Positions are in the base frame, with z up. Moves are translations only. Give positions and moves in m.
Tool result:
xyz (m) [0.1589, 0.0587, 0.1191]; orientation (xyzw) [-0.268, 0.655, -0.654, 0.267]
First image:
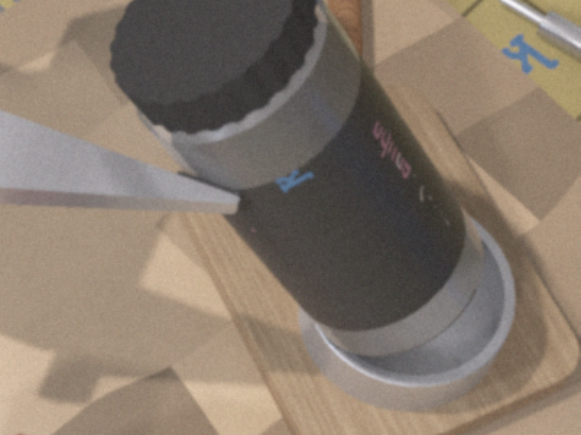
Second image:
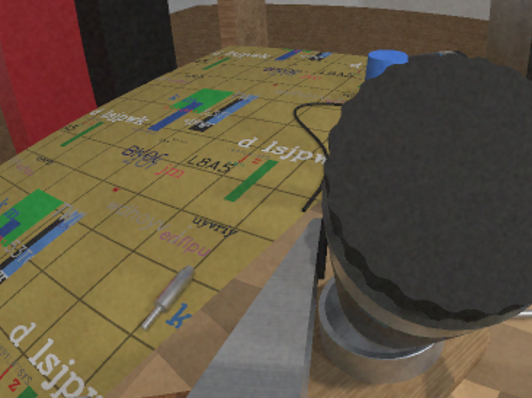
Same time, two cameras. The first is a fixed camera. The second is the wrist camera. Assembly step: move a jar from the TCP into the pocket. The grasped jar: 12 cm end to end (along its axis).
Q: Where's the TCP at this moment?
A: [0.1589, 0.0587, 0.1191]

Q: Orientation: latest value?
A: [-0.268, 0.655, -0.654, 0.267]

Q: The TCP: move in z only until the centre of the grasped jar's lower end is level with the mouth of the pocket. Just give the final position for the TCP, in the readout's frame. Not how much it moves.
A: [0.1589, 0.0587, 0.1047]
